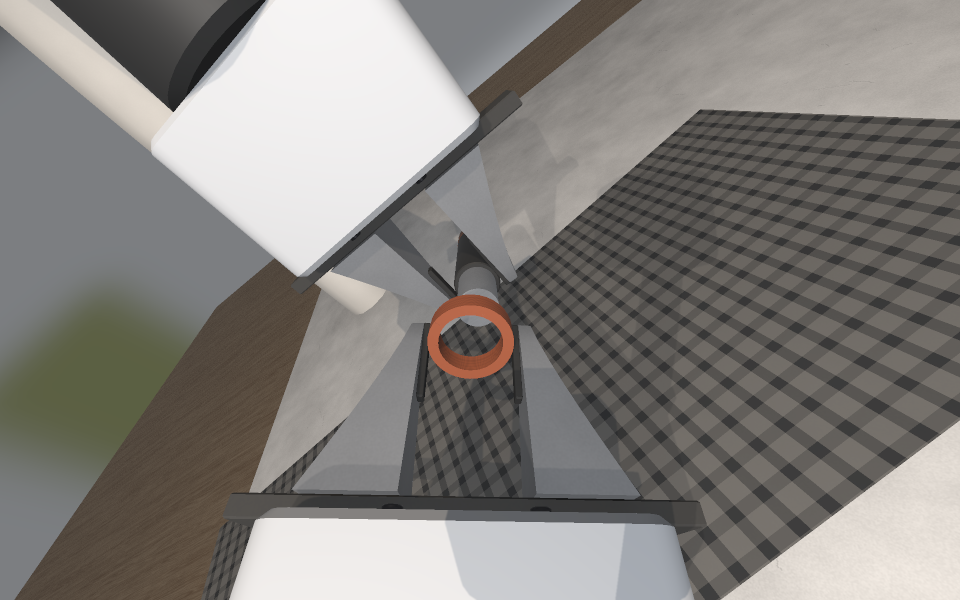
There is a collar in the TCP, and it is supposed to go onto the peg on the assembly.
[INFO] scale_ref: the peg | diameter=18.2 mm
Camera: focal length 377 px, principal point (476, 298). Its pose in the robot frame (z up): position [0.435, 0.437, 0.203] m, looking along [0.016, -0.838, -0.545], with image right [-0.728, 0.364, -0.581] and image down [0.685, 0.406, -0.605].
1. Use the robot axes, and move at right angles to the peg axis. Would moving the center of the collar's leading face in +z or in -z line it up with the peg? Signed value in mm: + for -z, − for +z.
2.9
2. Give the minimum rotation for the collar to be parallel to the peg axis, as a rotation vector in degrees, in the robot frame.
[0, 0, 1]
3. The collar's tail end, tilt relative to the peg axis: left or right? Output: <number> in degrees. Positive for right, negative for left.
-1
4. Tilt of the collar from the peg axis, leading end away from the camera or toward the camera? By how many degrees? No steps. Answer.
0°
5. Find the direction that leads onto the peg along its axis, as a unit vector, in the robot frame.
[-0.28, -0.94, -0.22]
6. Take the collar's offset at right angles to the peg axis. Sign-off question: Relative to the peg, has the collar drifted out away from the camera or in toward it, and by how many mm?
In toward the camera, 1.6 mm
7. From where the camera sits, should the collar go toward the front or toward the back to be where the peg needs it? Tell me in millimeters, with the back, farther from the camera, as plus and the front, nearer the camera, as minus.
+1.6 mm
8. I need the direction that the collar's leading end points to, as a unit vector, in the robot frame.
[-0.29, -0.93, -0.23]
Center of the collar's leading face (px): (471, 330)
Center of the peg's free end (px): (477, 308)
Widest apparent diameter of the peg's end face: 43 px
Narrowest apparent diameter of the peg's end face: 38 px
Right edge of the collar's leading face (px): (511, 330)
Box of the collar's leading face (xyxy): [430, 294, 511, 364]
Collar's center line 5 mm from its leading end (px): (470, 338)
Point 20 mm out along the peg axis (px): (478, 332)
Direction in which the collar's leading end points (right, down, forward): [0.00, -0.44, 0.90]
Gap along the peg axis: 21.7 mm
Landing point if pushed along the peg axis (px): (471, 304)
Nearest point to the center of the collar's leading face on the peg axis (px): (478, 334)
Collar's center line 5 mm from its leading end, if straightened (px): (470, 338)
